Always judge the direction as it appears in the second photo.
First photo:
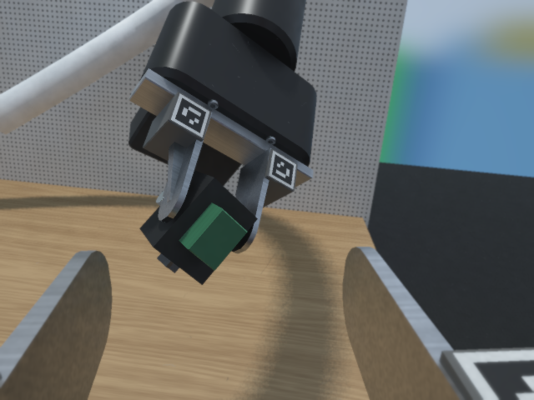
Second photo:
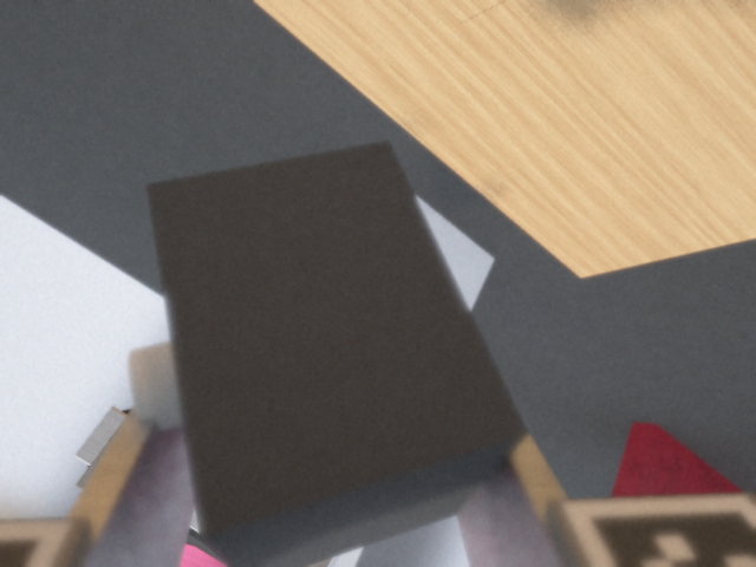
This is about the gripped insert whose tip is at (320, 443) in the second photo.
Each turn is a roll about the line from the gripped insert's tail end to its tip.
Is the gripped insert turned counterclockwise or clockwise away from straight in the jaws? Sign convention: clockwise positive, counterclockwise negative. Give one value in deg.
-15
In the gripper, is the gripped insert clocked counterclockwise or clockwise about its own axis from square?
Counterclockwise
